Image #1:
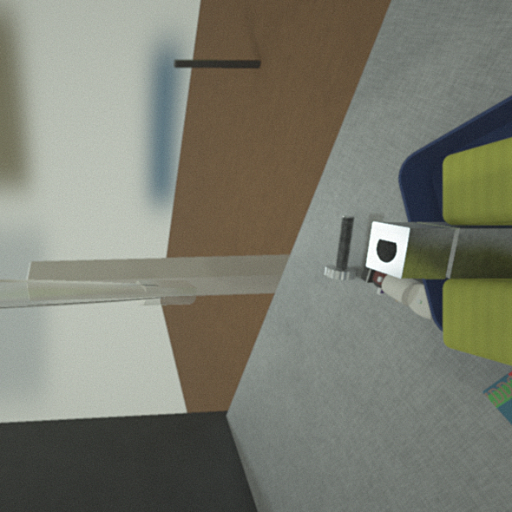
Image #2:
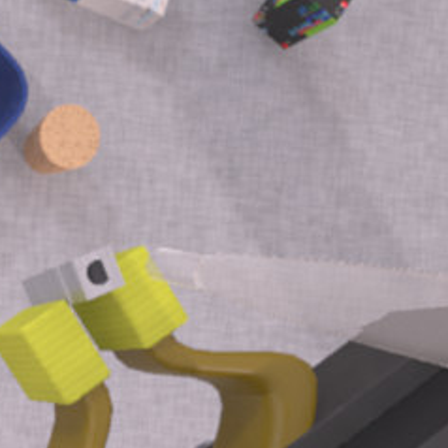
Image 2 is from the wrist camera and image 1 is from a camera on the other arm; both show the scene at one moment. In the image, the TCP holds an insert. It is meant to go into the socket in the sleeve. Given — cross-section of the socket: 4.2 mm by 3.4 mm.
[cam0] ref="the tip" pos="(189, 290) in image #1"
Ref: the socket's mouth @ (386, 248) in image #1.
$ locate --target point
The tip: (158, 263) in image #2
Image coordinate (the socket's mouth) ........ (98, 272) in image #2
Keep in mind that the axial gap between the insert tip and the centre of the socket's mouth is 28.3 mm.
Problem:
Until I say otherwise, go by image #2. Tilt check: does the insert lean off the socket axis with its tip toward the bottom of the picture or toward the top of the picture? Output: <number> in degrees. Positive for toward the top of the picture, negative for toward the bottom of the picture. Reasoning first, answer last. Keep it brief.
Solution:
Tip at (158, 263)
30 mm back along its center line: (395, 310)
If it were straight, that would be at (342, 205)
The difference has a component of 119.3 px toward the bottom of the picture
At about 11.52 px/mm, that's 119.3 / 11.52 = 10.4 mm
Its rear end leans asin(10.4 / 30) = 20° that way, so its tip points toward the top of the picture
=> +20
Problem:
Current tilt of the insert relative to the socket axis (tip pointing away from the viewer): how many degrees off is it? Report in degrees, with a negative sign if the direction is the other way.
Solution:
-7
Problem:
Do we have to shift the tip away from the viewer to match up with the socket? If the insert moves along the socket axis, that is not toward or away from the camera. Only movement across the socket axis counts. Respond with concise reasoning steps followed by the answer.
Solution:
Image #2: tip at (158, 263), socket at (98, 272)
Image #1: tip at (189, 290), socket at (386, 248)
Let g be the gap along the axis, d the offset away from image #2's camera, and s the offset downward in image #2
s ≈ 1.5 mm
In image #2 it looks 7.0 mm out along the axis: 0.44 g + 0.9 d - 0.01 s = 7.0
In image #1 it looks 22.8 mm out along the axis: 0.8 g - 0.15 d - 0.57 s = 22.8
Solving: g = 28.4 mm, d = -6.1 mm
=> Yes
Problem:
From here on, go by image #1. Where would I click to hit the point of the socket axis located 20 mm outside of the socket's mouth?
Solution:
(247, 248)
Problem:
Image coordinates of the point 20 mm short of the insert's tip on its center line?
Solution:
(54, 292)
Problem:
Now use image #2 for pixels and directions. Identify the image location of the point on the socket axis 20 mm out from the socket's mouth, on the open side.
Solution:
(163, 249)
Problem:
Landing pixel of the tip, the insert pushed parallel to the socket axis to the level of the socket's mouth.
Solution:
(66, 292)
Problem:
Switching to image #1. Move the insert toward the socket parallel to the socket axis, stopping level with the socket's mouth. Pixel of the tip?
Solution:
(384, 292)
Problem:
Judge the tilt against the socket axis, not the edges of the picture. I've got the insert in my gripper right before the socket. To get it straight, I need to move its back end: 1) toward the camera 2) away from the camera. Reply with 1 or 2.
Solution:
2
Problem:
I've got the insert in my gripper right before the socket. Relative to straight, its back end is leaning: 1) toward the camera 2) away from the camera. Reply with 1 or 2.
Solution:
1
